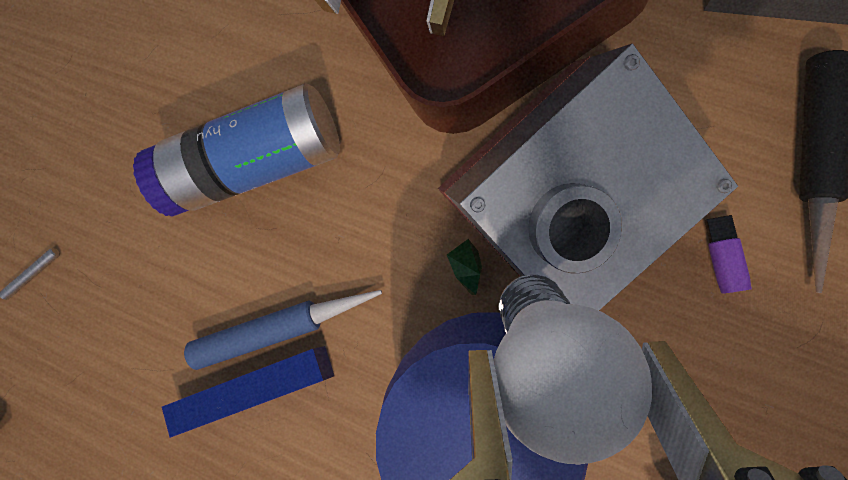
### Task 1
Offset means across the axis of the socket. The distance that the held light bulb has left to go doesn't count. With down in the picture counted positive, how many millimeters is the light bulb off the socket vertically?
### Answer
25 mm
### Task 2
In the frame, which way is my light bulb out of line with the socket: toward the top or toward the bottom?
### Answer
bottom
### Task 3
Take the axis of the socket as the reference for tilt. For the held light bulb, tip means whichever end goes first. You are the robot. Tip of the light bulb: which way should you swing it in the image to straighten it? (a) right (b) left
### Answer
b
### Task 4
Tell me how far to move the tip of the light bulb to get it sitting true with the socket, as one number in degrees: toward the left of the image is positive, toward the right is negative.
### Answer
5.6°
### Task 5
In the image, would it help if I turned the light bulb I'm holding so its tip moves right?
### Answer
No
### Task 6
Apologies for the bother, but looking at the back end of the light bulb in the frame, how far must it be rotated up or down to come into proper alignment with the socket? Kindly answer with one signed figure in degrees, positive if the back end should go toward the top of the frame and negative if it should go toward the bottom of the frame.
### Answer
+5.8°
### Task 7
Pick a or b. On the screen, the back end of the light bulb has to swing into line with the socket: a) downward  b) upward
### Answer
b
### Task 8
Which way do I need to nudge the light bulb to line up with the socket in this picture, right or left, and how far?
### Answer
Right, 25 mm
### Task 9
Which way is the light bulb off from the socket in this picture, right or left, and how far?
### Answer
Left, 25 mm
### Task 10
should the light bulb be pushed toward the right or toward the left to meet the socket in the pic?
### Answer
toward the right
